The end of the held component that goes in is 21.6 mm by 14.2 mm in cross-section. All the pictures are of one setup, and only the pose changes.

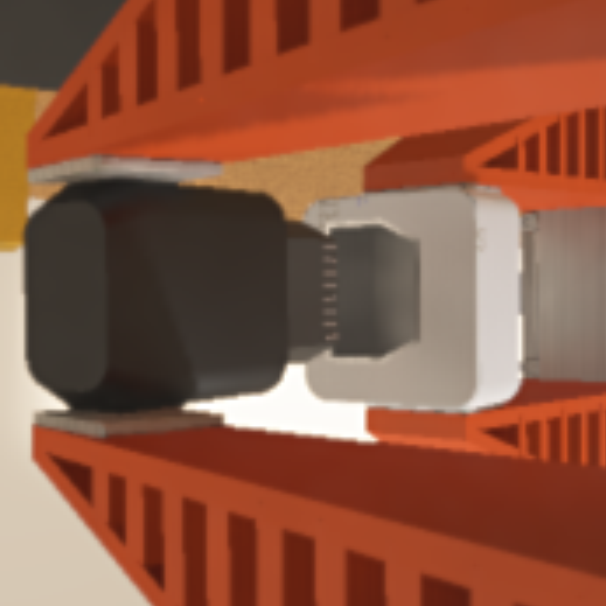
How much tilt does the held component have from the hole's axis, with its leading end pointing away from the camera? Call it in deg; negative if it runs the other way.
0

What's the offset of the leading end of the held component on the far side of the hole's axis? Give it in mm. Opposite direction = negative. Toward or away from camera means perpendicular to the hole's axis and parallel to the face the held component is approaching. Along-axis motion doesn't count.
0

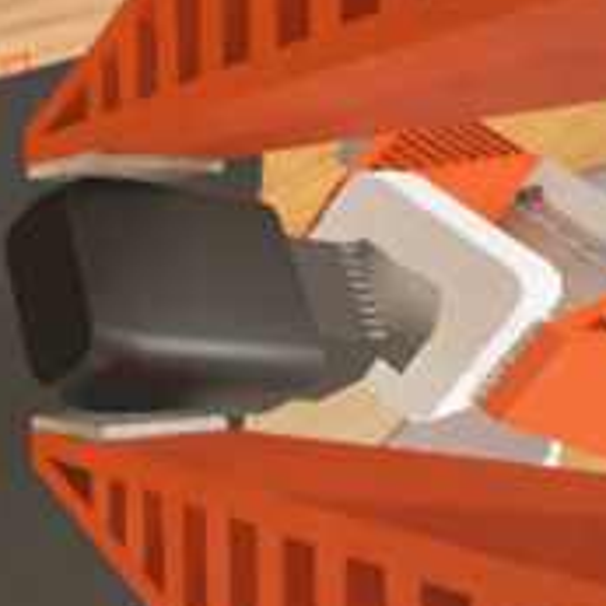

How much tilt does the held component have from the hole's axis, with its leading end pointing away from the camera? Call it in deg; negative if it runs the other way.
-11

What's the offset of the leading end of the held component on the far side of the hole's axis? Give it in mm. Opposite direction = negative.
-7

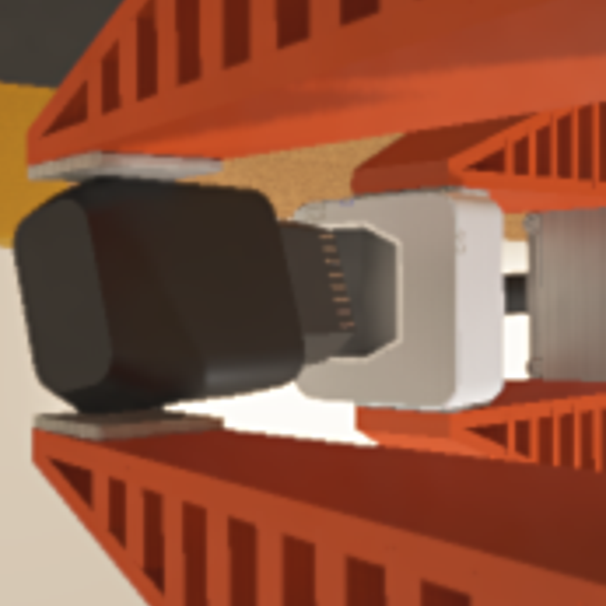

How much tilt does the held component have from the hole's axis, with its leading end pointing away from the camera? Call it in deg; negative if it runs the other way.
0

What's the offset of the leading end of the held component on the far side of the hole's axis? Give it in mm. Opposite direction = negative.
-6

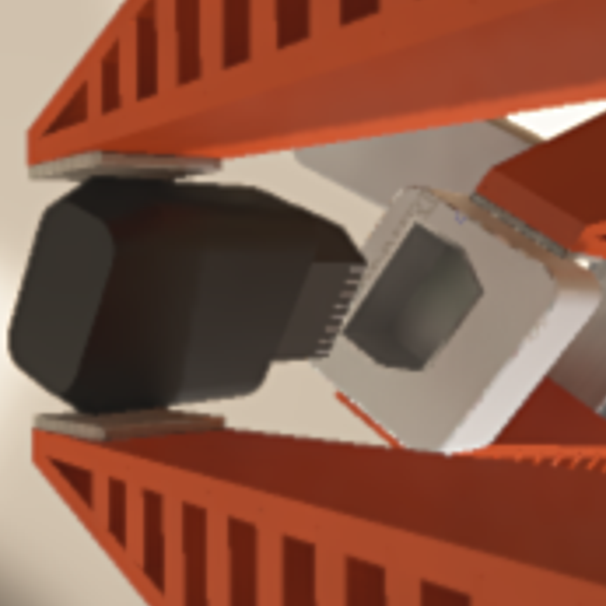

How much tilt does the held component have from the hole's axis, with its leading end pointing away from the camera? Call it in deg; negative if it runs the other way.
-1

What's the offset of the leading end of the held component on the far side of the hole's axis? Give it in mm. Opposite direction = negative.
4

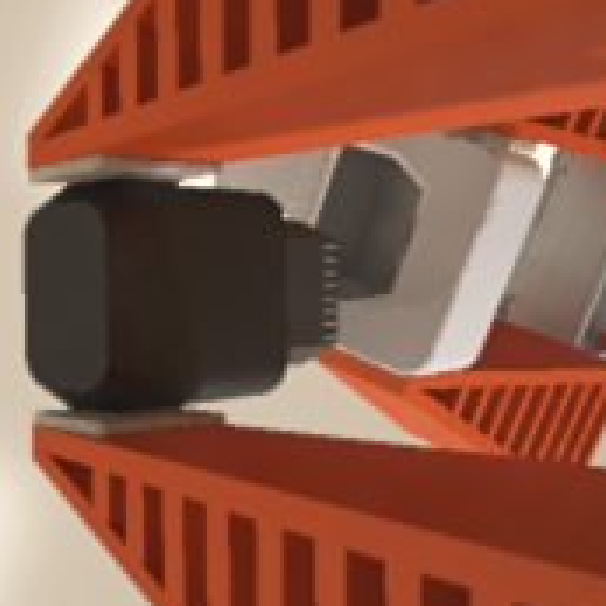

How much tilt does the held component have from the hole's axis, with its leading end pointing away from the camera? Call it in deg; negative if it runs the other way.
0

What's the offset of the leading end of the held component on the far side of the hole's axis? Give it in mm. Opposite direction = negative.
5

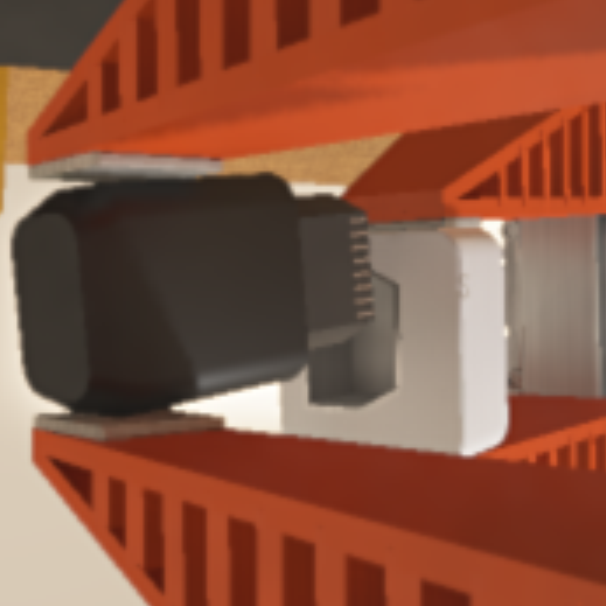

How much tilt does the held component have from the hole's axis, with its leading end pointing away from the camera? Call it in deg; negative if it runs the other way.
-11

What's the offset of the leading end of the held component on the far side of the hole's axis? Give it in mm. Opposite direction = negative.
-5

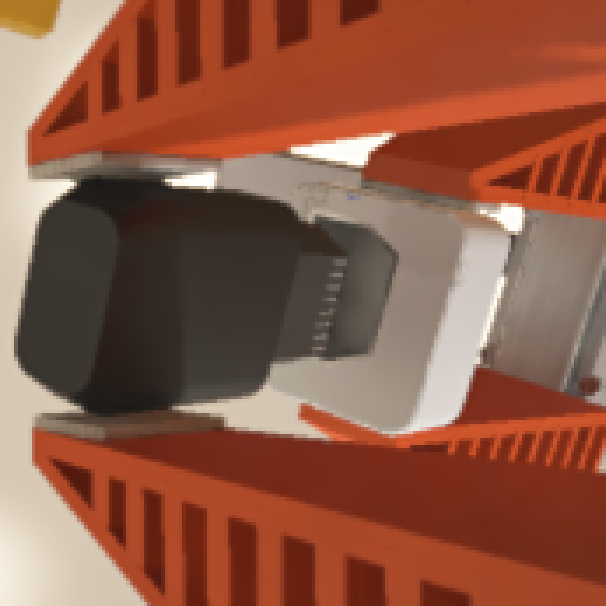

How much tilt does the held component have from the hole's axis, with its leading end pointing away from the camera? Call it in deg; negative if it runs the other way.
0

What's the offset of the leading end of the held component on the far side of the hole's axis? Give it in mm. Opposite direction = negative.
0

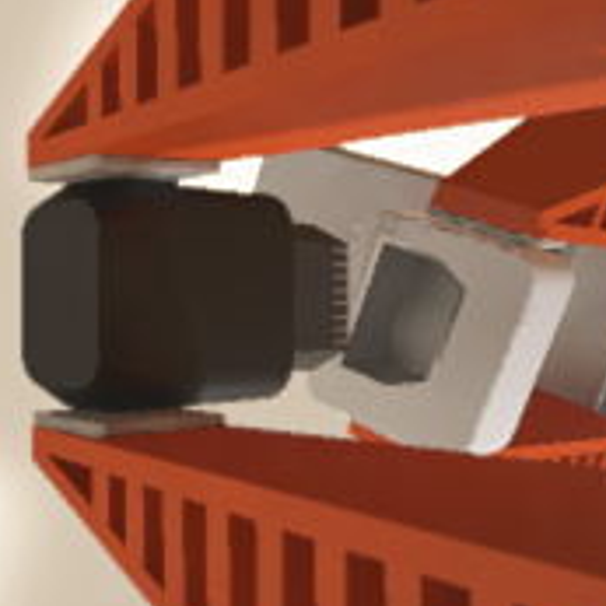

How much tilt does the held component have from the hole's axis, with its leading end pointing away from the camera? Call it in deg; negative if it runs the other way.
-3

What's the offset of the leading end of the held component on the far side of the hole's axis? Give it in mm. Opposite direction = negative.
2
